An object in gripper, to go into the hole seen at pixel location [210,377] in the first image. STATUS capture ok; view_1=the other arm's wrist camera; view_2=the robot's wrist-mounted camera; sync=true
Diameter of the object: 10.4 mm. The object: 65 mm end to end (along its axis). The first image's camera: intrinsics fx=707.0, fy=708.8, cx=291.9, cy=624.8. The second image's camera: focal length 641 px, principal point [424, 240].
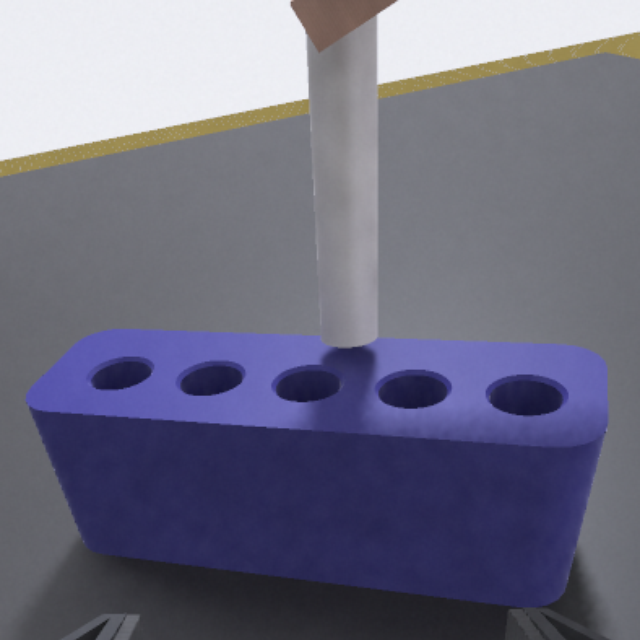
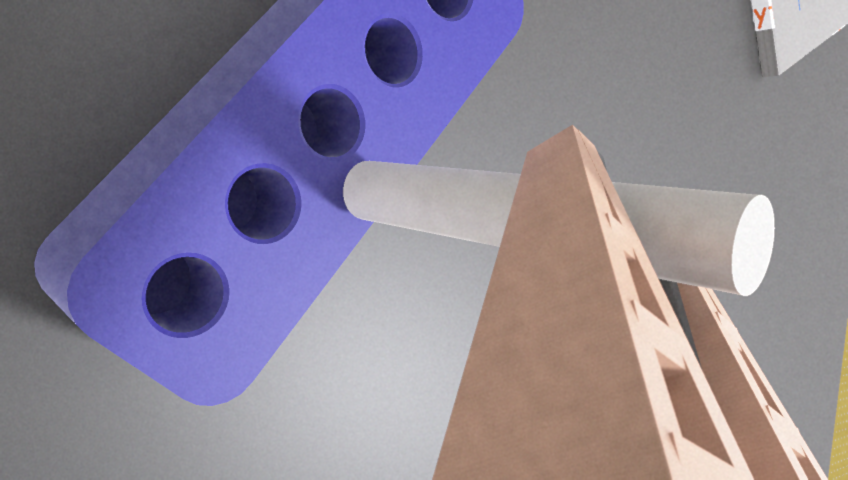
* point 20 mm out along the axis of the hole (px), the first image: [188, 264]
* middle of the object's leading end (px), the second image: [367, 190]
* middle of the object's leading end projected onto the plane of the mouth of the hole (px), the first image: [349, 352]
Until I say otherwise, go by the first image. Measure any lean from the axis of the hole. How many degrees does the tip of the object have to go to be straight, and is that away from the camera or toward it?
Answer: 6°, away from the camera
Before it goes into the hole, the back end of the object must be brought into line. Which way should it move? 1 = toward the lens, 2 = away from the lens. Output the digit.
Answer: 1
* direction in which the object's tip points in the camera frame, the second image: [-0.67, -0.14, 0.73]
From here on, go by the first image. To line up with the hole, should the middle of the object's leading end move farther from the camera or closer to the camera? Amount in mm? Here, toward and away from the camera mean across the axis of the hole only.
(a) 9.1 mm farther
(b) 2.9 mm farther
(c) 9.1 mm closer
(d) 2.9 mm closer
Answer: d
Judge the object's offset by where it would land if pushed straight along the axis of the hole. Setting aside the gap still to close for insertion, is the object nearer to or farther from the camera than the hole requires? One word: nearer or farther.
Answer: farther
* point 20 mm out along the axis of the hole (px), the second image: [466, 32]
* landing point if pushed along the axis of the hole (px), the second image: [358, 189]
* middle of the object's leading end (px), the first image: [349, 337]
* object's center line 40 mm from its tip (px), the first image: [342, 60]
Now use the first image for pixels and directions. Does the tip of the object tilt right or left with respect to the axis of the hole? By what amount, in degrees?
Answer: left, 1 degree
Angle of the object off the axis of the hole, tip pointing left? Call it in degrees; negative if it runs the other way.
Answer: 1
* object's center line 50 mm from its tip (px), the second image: [622, 226]
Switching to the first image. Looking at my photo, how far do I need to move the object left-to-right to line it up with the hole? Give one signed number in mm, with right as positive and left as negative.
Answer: -26.3 mm
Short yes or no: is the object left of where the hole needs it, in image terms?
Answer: No
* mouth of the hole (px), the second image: [394, 50]
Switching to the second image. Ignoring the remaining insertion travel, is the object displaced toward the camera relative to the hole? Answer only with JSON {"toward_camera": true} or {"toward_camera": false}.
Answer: {"toward_camera": true}
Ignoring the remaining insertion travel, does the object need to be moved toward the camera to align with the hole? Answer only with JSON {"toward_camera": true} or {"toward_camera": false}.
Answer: {"toward_camera": false}
